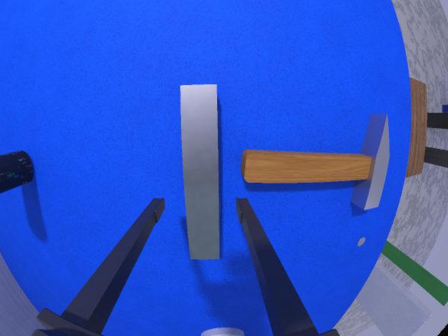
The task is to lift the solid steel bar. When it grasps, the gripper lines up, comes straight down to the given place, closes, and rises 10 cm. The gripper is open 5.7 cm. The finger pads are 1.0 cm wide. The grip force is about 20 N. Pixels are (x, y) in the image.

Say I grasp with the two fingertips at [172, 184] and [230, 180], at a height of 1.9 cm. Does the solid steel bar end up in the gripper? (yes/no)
yes
